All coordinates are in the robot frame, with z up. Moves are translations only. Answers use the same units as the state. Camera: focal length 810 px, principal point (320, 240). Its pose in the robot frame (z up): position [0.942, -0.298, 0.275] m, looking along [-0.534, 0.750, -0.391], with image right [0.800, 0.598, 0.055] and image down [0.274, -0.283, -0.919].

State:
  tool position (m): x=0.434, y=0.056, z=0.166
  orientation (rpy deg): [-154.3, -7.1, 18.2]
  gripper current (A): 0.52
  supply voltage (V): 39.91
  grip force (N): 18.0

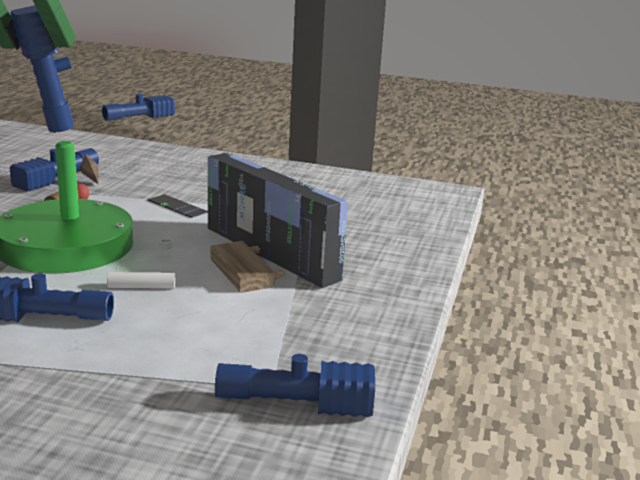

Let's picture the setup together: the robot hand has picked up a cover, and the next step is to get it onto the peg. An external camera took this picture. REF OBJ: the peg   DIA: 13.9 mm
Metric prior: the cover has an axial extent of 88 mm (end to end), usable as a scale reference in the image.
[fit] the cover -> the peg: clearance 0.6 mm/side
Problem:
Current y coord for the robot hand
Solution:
0.056

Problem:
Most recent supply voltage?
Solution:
39.91 V
